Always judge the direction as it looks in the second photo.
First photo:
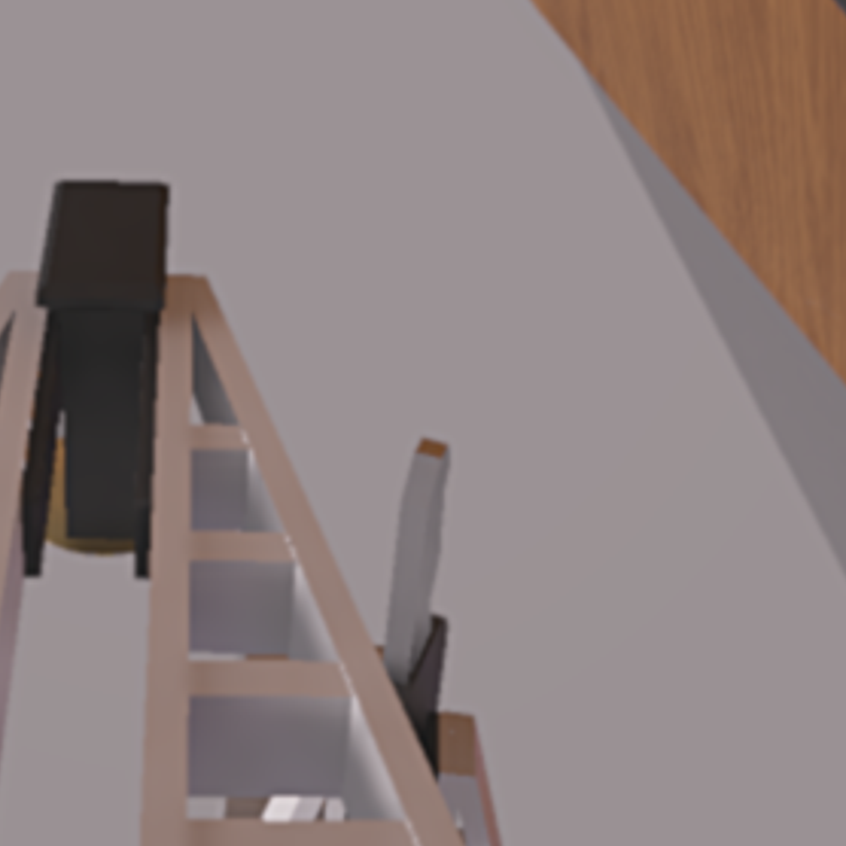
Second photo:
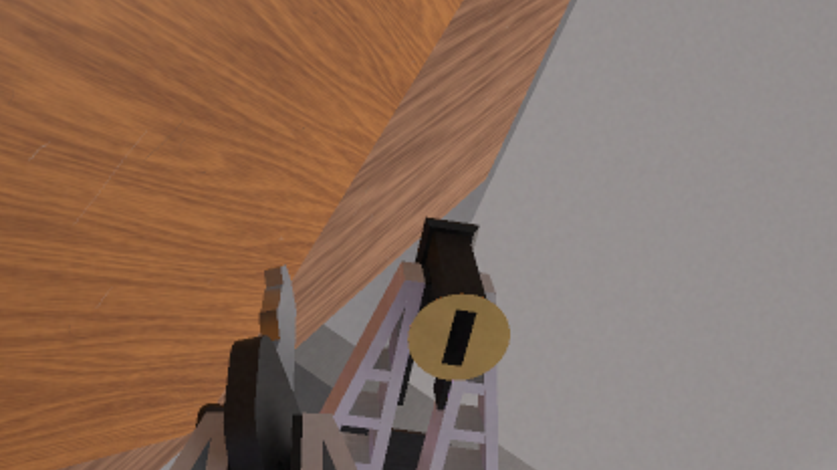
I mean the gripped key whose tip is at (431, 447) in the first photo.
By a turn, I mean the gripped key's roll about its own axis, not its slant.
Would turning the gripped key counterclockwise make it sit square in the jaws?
no
